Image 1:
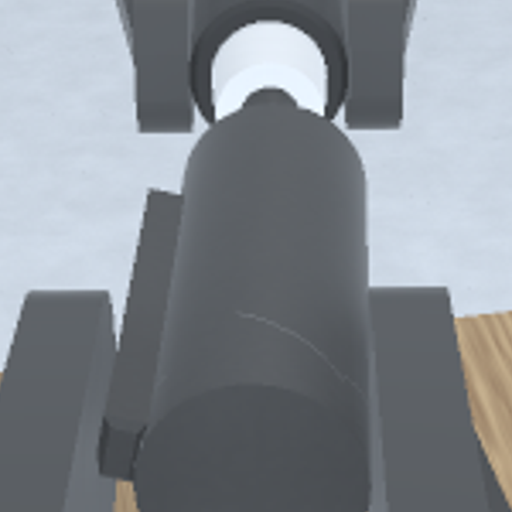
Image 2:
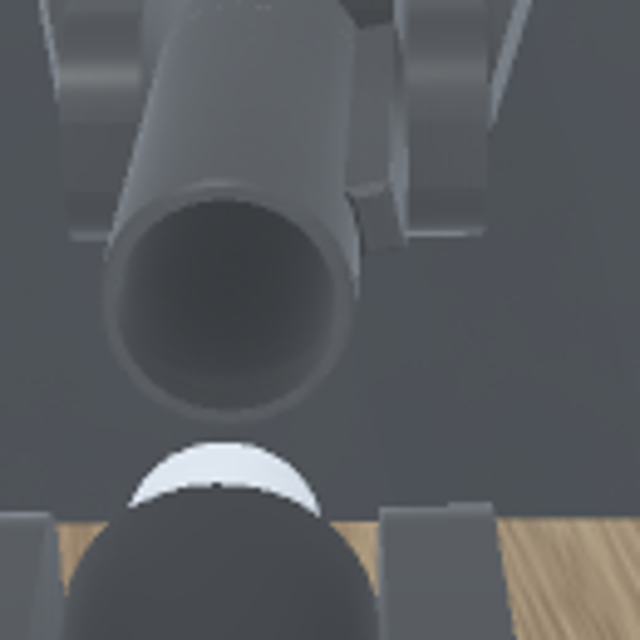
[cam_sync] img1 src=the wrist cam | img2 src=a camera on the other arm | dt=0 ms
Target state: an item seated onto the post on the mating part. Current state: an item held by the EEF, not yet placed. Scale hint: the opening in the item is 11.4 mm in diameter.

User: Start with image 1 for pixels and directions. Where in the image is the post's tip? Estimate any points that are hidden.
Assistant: (270, 142)

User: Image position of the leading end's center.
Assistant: (274, 188)

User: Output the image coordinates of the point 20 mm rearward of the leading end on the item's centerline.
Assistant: (265, 311)

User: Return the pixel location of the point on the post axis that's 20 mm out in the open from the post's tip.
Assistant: (273, 243)

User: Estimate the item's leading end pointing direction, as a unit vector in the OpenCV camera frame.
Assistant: [0.03, -0.51, 0.86]

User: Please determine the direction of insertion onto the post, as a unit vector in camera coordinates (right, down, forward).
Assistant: [-0.01, -0.49, 0.87]

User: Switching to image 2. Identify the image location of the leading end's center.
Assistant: (226, 306)

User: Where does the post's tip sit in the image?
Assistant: (226, 476)

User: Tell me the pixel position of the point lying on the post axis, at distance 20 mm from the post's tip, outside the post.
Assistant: (232, 322)

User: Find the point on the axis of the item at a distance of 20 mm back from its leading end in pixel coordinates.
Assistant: (246, 186)

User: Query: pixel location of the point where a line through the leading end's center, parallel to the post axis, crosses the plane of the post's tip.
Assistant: (221, 428)

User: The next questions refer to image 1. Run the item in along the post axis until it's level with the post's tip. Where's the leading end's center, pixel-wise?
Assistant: (272, 112)

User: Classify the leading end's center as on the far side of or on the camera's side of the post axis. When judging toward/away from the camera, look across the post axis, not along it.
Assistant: camera's side

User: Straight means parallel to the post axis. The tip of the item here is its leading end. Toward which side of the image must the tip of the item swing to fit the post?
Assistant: Left

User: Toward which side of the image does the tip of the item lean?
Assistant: Right

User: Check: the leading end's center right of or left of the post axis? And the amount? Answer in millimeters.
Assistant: 0 mm

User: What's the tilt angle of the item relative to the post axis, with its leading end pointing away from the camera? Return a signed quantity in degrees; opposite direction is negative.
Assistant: -1

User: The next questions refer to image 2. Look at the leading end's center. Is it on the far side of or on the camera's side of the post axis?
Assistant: camera's side

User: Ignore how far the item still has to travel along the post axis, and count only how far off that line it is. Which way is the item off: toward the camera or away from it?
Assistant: Toward the camera, 2 mm.
